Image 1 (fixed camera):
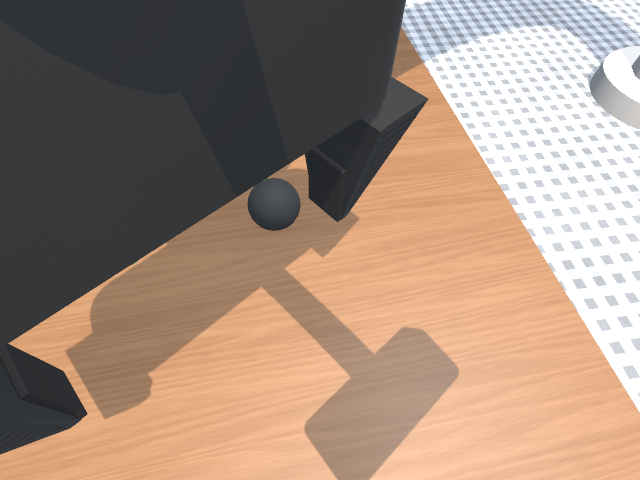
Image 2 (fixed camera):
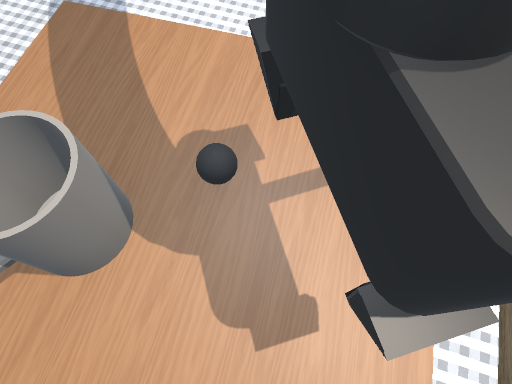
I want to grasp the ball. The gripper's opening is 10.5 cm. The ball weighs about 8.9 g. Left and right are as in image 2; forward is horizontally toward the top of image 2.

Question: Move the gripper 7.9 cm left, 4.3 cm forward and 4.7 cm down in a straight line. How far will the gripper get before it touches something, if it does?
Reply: All the way
